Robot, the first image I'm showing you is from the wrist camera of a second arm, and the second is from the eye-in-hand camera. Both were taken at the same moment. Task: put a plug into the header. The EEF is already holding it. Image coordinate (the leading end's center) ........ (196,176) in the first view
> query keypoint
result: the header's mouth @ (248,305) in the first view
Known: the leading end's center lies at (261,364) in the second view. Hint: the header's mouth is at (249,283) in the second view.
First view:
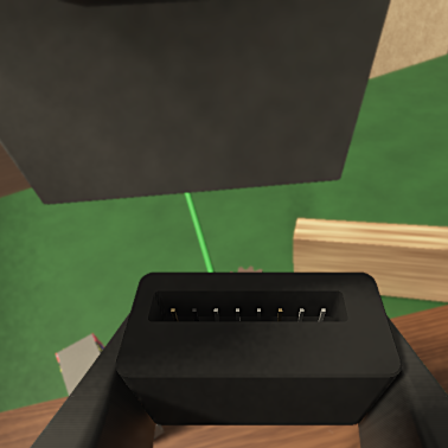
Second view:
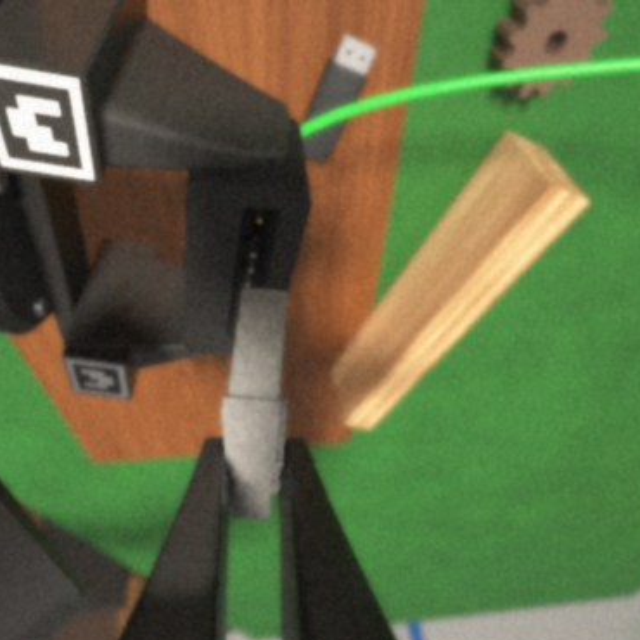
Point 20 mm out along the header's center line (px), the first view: (246,223)
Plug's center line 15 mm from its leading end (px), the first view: (172,37)
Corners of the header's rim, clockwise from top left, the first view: (154,291), (341,291), (348,321), (147,321)
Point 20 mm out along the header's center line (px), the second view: (252,354)
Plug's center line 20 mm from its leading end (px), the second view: (251,464)
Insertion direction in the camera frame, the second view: [-0.02, -0.86, 0.51]
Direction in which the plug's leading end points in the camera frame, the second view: [0.10, -0.85, 0.51]
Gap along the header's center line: 27.2 mm
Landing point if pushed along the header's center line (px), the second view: (256,260)
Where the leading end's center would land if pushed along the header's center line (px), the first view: (214,303)
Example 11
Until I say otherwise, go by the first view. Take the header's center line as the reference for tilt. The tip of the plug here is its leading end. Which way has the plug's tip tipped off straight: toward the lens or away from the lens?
Away from the lens, by 7°.
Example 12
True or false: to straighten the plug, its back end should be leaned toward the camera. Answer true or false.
false
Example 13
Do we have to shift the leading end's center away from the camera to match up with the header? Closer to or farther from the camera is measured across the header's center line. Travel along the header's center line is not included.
No
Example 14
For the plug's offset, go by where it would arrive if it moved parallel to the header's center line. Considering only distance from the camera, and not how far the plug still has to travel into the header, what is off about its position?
It is too far from the camera
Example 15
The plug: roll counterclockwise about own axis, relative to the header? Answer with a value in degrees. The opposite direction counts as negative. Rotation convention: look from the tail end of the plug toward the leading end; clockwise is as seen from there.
+7
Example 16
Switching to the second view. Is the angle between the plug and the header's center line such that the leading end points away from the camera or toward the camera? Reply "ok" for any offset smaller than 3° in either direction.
ok
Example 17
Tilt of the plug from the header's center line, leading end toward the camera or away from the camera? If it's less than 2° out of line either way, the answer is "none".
none
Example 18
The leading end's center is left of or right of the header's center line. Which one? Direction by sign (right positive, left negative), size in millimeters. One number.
+1.6
